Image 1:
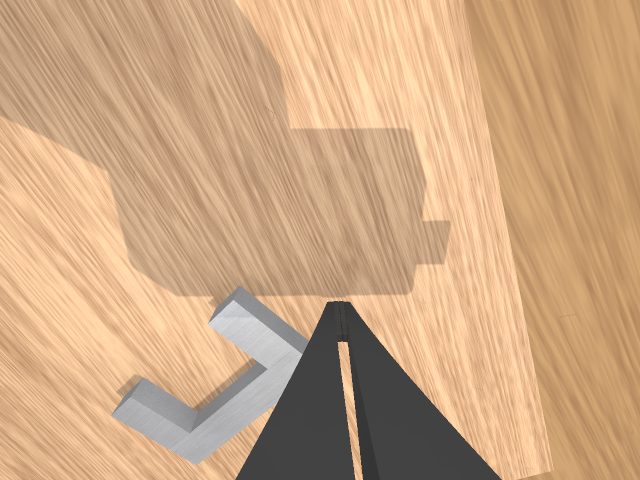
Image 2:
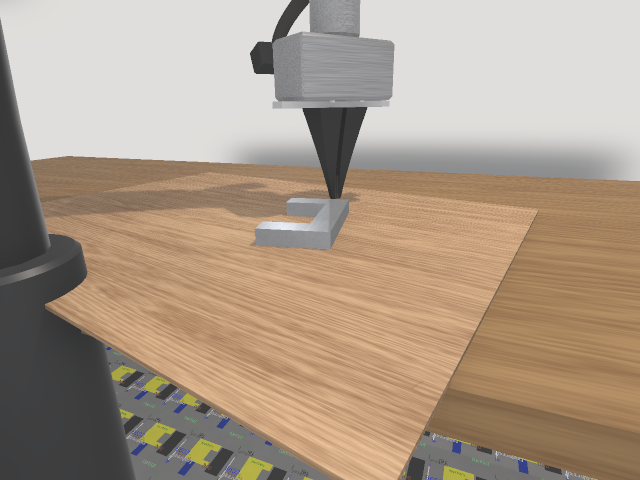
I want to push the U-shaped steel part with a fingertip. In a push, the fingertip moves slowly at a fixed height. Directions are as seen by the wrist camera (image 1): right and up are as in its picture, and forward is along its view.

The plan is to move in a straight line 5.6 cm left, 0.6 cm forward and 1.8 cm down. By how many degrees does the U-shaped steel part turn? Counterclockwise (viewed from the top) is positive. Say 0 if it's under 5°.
18

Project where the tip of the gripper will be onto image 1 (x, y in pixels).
(225, 337)

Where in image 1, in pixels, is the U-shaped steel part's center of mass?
(226, 389)
